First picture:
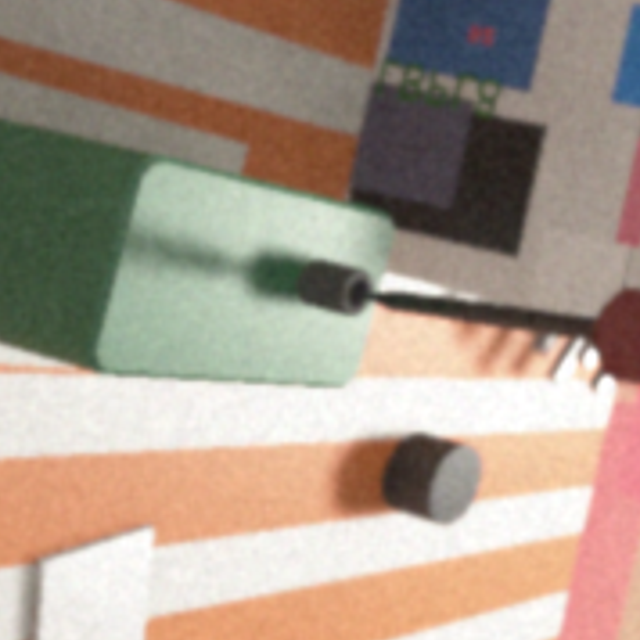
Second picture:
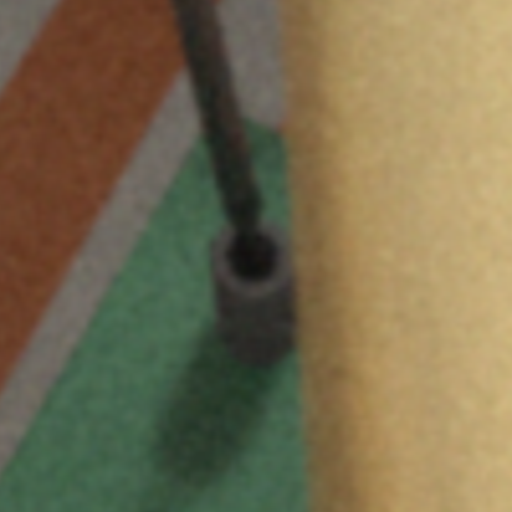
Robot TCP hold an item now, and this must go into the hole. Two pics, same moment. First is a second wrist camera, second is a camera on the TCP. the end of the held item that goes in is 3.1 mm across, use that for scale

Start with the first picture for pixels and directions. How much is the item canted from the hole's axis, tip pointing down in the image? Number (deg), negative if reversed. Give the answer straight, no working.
5
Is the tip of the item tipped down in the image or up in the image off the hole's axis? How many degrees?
5° down
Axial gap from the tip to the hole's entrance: 1.2 mm
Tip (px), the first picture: (364, 296)
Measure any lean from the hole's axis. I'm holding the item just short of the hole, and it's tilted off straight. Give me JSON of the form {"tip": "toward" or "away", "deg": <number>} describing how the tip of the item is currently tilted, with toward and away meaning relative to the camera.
{"tip": "away", "deg": 3}
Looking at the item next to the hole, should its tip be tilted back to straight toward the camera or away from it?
Its tip should be tilted back toward the camera.
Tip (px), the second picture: (252, 248)
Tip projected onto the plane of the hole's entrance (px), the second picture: (253, 258)
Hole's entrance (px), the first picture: (358, 293)
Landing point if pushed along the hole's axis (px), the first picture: (357, 294)
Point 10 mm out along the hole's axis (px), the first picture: (420, 309)
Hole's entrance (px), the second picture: (253, 256)
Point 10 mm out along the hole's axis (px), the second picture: (245, 165)
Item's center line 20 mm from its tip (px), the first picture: (488, 314)
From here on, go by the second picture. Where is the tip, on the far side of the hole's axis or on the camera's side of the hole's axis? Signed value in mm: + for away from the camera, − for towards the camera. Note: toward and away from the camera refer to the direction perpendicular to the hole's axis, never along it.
-0.2
